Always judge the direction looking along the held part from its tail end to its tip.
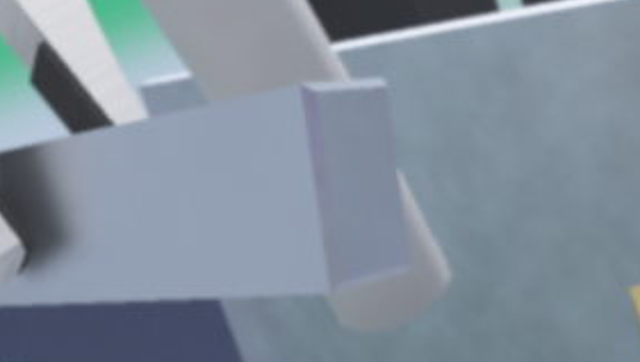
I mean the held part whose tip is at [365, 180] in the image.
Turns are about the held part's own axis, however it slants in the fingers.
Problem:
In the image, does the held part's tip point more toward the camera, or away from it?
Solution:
Toward
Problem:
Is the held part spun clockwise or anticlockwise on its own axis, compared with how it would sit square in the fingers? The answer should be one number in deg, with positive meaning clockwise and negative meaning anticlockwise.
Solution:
-22.4
